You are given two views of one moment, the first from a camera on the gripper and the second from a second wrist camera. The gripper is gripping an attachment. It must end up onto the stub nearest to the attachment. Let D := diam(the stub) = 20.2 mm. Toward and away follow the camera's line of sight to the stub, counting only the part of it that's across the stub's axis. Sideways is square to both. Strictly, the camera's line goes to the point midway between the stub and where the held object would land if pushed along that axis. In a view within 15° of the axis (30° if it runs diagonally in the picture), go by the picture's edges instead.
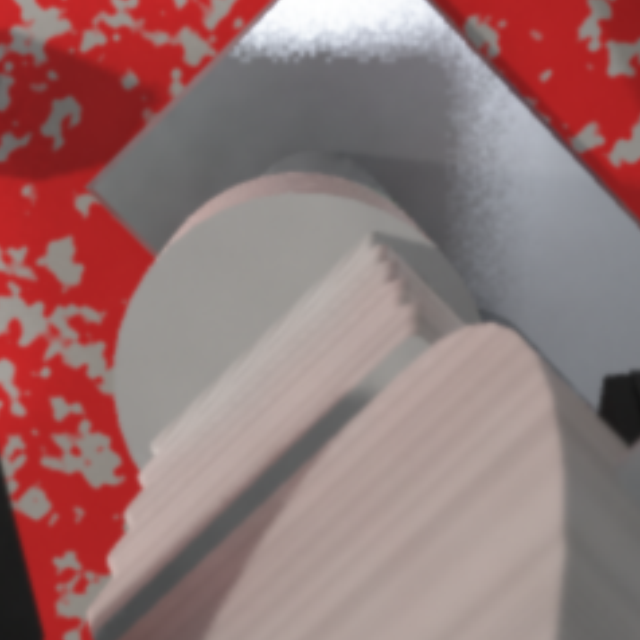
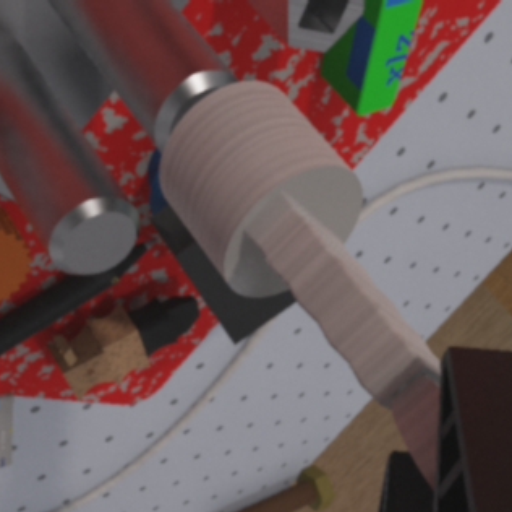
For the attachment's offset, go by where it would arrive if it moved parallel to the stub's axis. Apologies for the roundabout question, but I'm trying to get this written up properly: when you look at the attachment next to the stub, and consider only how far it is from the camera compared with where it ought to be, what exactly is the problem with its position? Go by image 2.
It's too close to the camera
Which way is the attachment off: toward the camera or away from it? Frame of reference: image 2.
Toward the camera, 4.1 mm.
